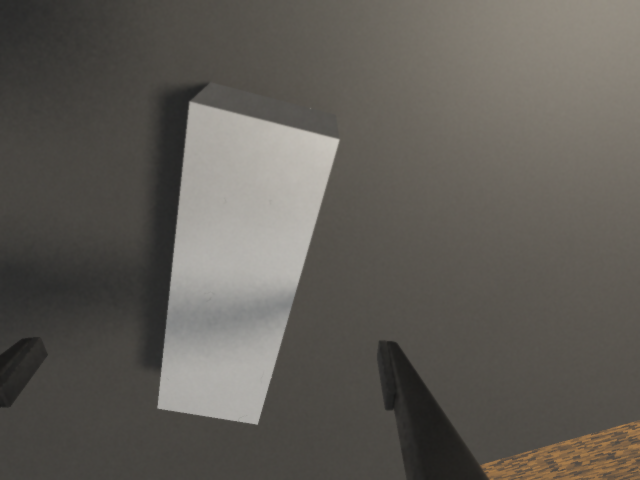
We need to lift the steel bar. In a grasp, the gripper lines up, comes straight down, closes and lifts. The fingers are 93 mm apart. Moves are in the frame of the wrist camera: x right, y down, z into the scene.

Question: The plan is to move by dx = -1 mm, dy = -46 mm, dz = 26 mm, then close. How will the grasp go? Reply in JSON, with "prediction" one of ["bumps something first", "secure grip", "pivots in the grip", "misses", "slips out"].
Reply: {"prediction": "pivots in the grip"}

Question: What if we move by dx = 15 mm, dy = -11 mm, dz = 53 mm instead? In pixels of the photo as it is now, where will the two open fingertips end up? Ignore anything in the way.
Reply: [166, 285] and [397, 288]

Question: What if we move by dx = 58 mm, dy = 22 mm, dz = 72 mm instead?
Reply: [276, 355] and [485, 357]

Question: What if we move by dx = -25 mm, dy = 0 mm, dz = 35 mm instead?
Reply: [38, 322] and [297, 324]

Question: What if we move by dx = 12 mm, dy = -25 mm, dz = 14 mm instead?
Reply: [113, 255] and [411, 258]
